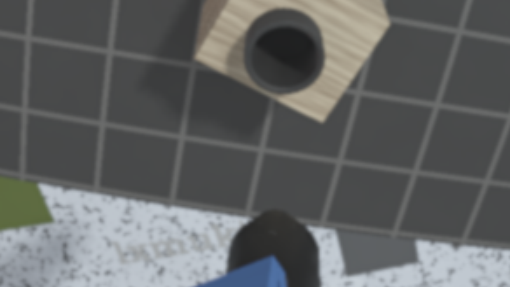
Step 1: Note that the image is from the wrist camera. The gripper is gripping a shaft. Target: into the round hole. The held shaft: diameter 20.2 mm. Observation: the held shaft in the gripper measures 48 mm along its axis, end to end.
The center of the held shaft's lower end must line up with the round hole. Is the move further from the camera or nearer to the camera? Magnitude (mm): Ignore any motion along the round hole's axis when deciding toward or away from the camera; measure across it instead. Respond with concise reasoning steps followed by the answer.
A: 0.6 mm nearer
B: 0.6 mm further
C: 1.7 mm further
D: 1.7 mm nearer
Tip at [275, 228], round hole at [284, 59]
Gap along the axis ≈ 86.2 mm
Pushed straight in, it lands at [270, 64]
Its miss has a component of 4.7 px further from the camera
Scale that way ≈ 2.76 px/mm
Offset = 4.7 / 2.76 = 1.7 mm
Answer: D
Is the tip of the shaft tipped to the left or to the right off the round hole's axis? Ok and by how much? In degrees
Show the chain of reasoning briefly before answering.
Tip at [275, 228]
10 mm back along its center line: [274, 250]
If it were straight, that would be at [275, 255]
The difference has a component of 1.3 px to the left
At about 4.48 px/mm, that's 1.3 / 4.48 = 0.3 mm
Its tail end leans asin(0.3 / 10) = 2° that way, so its tip points to the right
Answer: right, 2°
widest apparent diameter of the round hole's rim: 68 px
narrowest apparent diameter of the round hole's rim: 61 px
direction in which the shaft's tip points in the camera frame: [0.04, -0.30, 0.95]
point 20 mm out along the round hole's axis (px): [286, 88]
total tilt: 8°
